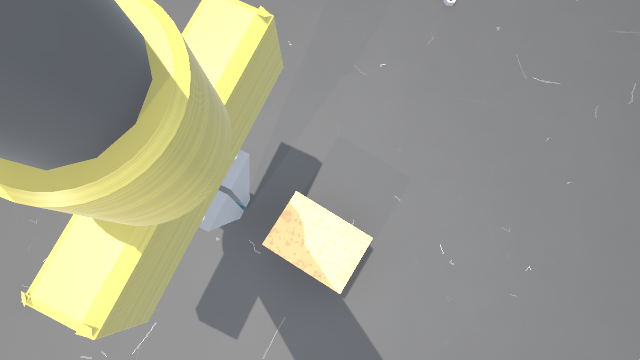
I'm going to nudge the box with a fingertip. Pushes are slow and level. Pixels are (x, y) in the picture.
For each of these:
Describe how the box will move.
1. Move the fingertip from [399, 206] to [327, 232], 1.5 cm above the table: It slides along with almost no turn.
